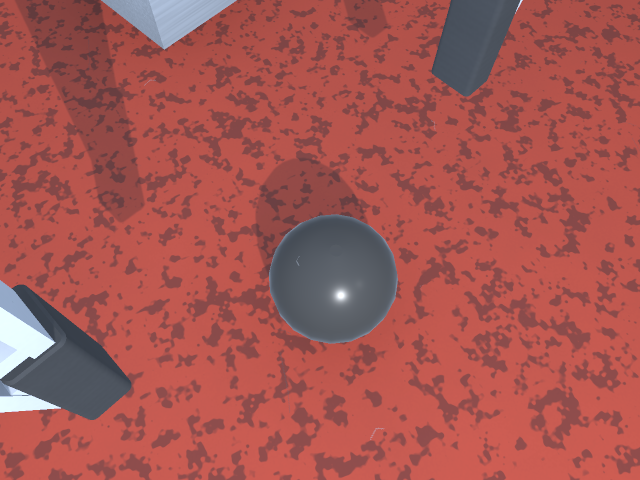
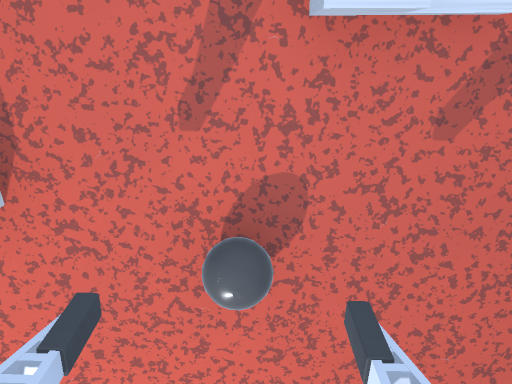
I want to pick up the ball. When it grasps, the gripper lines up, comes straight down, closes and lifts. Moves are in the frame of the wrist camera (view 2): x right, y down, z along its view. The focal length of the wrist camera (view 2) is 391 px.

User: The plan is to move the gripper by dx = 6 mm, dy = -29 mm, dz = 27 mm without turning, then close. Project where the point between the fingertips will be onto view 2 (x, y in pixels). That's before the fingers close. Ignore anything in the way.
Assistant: (240, 237)

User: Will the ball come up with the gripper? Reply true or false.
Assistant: false

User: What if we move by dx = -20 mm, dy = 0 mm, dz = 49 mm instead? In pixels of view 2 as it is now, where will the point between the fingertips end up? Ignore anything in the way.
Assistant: (196, 282)

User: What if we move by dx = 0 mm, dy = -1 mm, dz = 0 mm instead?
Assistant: (223, 306)
